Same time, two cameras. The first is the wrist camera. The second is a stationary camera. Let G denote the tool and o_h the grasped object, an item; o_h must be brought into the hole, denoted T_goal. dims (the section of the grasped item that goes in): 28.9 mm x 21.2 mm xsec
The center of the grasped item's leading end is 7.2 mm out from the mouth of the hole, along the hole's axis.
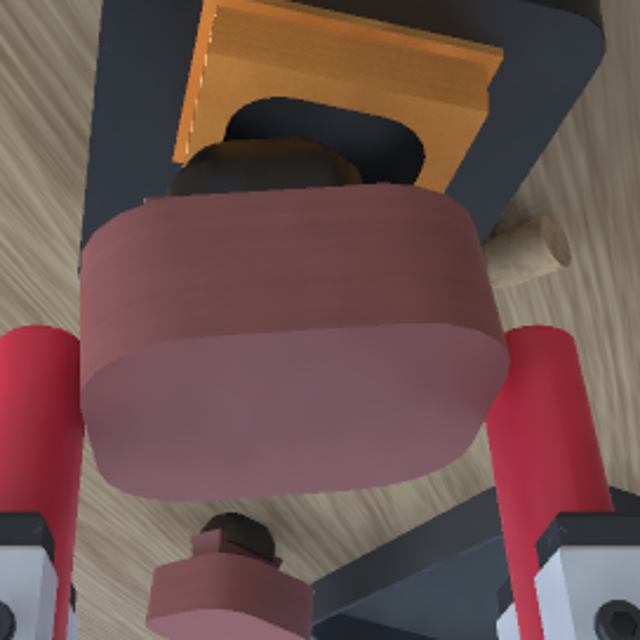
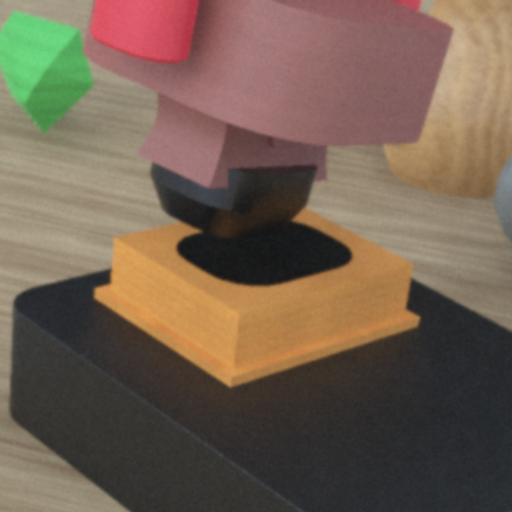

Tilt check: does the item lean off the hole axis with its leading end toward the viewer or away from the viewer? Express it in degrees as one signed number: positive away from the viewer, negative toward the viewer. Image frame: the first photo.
-3
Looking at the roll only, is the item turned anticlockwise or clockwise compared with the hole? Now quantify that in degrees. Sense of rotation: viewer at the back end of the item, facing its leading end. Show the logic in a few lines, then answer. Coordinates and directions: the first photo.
Across its leading end, its midline runs from (188, 178) to (330, 169)
Matched to the hole, that would run from (189, 170) to (328, 177)
So it's rolled about 10° anticlockwise
Answer: 10° anticlockwise
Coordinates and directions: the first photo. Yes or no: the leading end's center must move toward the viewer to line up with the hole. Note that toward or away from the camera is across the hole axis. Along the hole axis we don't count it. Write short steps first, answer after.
The first photo: leading end at (259, 173), hole at (320, 160)
The second photo: leading end at (221, 219), hole at (265, 250)
Let g be the gap along the axis, d the offset away from the first photo's camera, and s the offset to the right in the first photo
s ≈ -9.1 mm
In the first photo it looks 2.7 mm out along the axis: 0.74 g + 0.68 d + 0.03 s = 2.7
In the second photo it looks 4.5 mm out along the axis: 0.92 g - 0.24 d + 0.32 s = 4.5
Solving: g = 7.2 mm, d = -3.4 mm
Answer: no
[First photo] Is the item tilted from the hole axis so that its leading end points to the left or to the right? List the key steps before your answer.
Leading end at (259, 173)
30 mm back along its center line: (281, 346)
If it were straight, that would be at (238, 340)
The difference has a component of 42.6 px to the right
At about 7.4 px/mm, that's 42.6 / 7.4 = 5.8 mm
Its back end leans asin(5.8 / 30) = 11° that way, so its leading end points to the left
Answer: left
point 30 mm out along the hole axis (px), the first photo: (307, 317)
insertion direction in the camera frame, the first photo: [0.11, -0.81, 0.58]
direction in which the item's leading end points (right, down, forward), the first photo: [-0.08, -0.84, 0.54]
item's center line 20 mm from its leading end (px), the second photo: (251, 108)
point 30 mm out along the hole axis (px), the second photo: (285, 90)
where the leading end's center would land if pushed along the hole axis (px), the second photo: (217, 256)
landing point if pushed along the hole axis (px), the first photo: (264, 139)
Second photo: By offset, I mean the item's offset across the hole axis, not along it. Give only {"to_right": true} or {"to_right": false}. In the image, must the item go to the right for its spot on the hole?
{"to_right": true}
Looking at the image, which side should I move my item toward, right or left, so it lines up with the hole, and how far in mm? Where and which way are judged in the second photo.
Right, 8.4 mm
